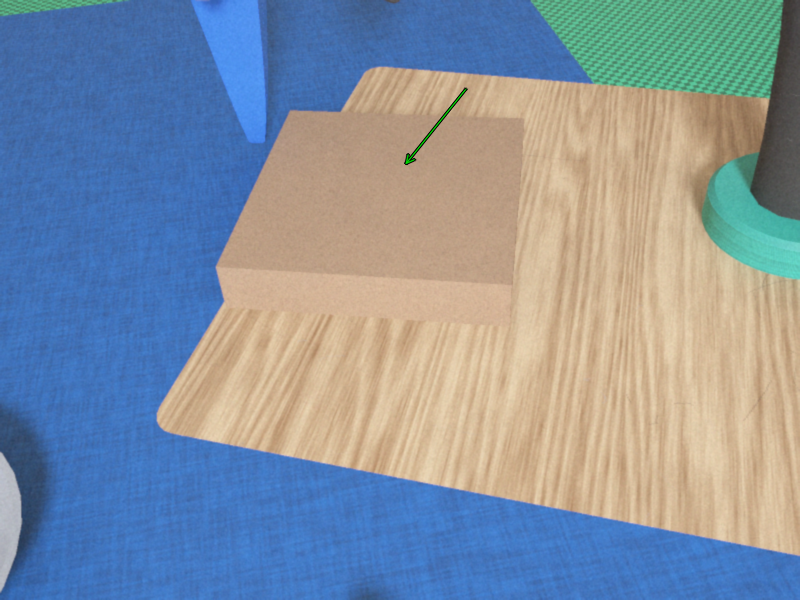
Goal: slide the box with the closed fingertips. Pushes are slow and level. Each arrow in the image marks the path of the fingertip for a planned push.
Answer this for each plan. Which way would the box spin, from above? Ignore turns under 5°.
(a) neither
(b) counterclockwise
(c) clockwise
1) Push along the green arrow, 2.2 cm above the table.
a
